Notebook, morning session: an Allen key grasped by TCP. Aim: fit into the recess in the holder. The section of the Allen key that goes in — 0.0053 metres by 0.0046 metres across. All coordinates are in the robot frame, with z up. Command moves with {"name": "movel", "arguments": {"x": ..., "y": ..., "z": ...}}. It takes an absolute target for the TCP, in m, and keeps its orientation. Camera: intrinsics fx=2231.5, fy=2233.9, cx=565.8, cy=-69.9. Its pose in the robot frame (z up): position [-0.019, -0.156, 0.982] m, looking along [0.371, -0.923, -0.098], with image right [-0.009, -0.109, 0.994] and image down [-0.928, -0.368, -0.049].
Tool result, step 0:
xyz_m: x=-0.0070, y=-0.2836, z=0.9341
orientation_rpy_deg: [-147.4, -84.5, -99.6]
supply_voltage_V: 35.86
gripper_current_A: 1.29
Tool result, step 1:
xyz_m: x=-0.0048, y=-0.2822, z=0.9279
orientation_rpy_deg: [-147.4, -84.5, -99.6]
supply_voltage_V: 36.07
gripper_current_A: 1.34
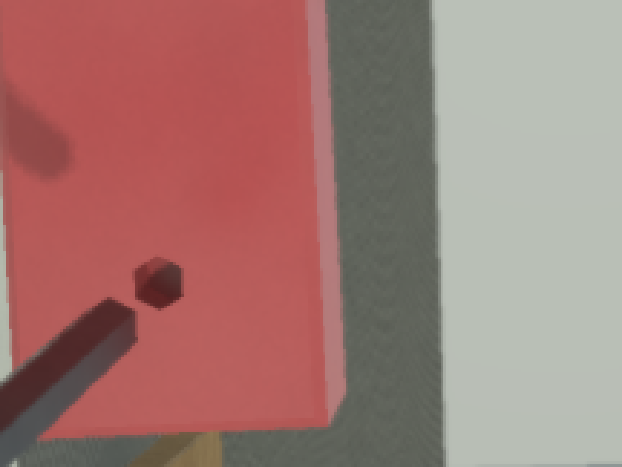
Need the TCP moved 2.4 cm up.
{"name": "movel", "arguments": {"x": -0.0048, "y": -0.2822, "z": 0.9519}}
